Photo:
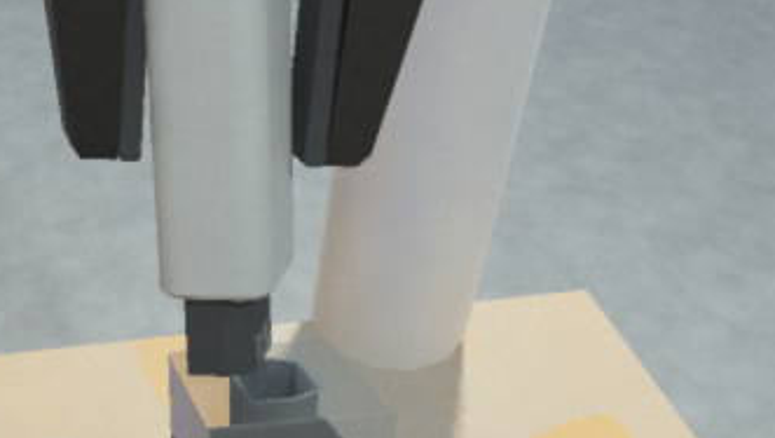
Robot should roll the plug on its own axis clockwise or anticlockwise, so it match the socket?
anticlockwise

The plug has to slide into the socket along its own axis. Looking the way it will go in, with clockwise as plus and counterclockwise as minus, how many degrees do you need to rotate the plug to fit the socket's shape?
-25°

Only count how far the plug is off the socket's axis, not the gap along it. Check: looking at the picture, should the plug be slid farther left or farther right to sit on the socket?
Farther right

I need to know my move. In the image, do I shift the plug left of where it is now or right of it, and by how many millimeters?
Right of it, 5 mm
